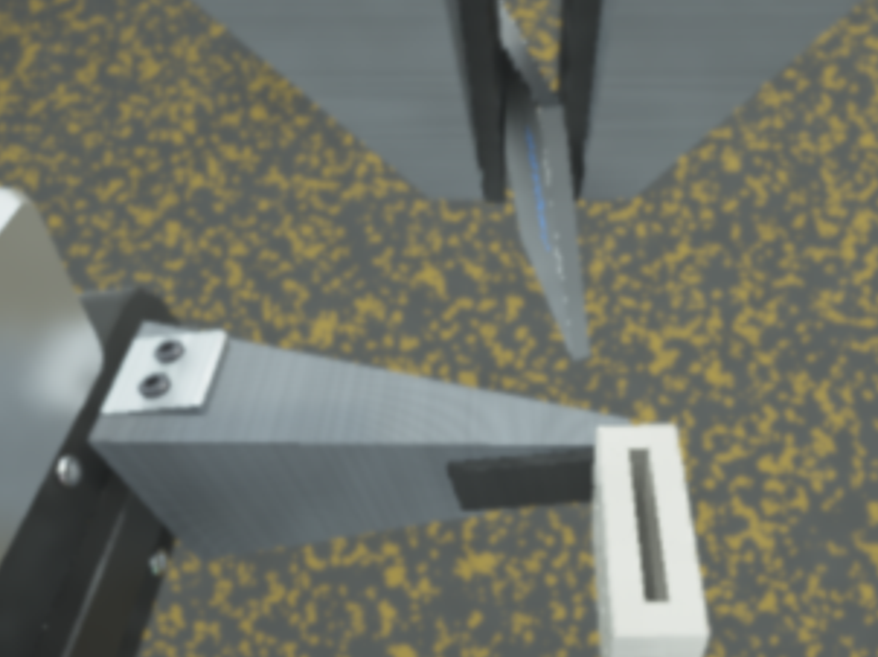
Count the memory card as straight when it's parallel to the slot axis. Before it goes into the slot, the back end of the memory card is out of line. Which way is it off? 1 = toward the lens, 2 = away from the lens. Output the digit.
1
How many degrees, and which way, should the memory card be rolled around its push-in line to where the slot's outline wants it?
15° clockwise.
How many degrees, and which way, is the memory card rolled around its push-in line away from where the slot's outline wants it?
15° counterclockwise.
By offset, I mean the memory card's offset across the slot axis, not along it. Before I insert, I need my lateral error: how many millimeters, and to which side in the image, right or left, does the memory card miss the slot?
13.9 mm, left
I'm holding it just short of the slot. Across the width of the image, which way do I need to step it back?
To the right.
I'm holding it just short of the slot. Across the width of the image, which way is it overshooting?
To the left.
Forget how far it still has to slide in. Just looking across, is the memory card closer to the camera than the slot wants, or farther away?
farther away
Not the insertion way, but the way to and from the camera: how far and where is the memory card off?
14.8 mm too far from the camera
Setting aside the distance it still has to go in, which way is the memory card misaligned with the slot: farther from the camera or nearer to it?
Farther
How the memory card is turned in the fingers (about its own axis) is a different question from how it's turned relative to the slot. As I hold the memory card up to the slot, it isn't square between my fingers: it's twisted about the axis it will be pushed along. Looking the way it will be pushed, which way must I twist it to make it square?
Clockwise
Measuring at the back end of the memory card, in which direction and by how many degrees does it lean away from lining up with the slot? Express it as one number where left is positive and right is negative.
+5°
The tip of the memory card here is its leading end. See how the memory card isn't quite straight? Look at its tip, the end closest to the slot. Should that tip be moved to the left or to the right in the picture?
Left
